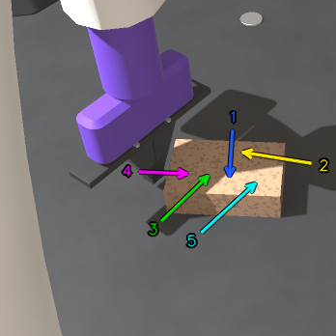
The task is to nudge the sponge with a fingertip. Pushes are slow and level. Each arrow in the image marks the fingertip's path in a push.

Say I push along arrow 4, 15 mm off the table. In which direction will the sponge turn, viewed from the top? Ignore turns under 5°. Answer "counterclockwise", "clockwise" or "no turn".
no turn
